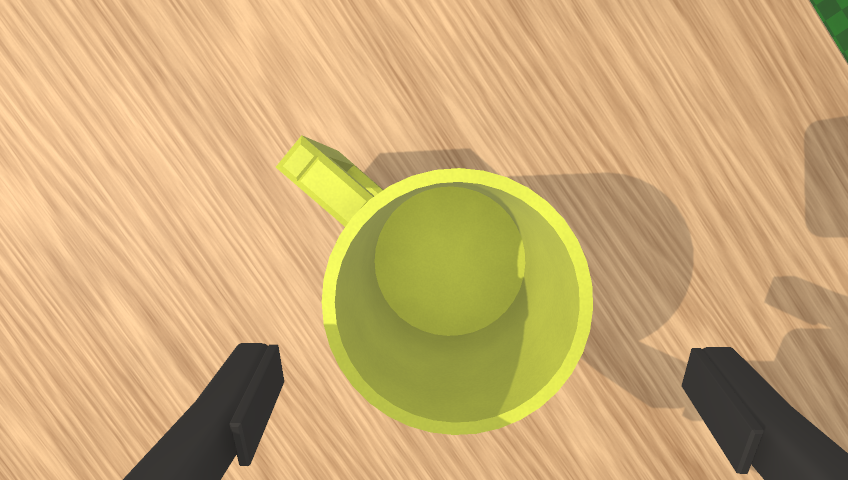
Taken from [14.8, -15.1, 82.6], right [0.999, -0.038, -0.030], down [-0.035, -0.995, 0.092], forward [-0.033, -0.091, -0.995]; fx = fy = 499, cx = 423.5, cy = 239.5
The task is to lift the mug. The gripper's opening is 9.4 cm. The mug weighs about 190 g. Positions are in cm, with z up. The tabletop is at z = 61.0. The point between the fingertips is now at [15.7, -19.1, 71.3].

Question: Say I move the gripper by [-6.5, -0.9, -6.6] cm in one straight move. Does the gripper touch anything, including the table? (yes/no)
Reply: yes

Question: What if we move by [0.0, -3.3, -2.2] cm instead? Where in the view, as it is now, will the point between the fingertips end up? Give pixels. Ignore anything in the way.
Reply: [477, 451]

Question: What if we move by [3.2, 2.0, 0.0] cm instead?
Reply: [621, 275]
